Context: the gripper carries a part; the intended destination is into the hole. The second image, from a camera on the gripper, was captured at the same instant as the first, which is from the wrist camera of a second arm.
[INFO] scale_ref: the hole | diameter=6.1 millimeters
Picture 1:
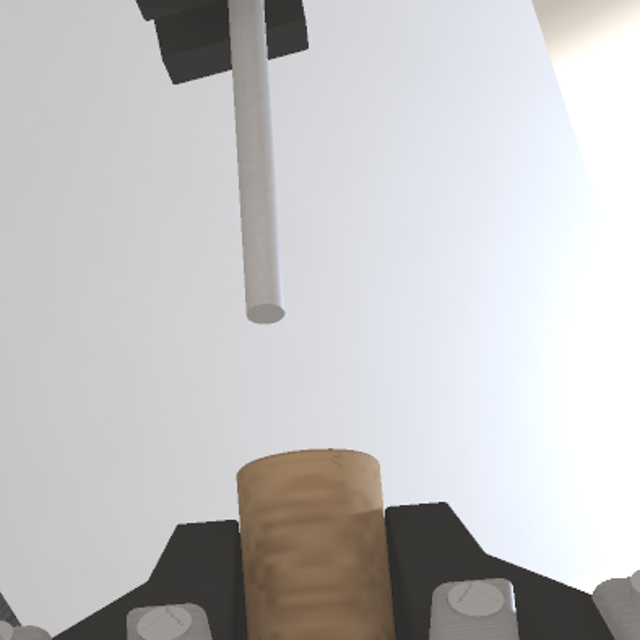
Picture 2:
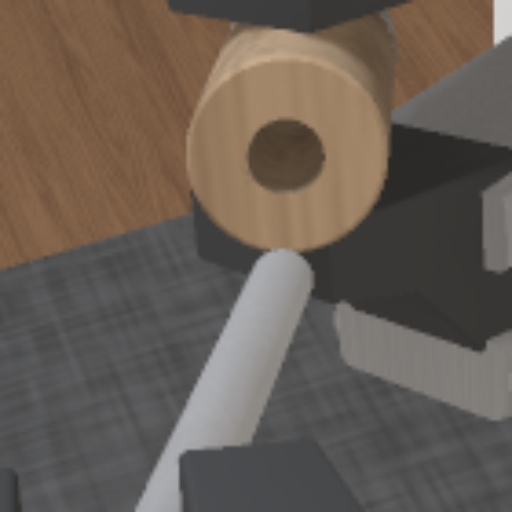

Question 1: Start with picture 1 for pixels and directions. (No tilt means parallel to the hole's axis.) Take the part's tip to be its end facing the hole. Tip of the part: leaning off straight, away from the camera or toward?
Toward
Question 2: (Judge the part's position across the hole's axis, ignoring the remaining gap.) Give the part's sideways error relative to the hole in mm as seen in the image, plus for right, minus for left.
-3.3 mm
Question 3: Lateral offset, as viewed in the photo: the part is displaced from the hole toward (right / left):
Left
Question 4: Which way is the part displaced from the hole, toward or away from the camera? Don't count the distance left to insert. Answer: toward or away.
toward
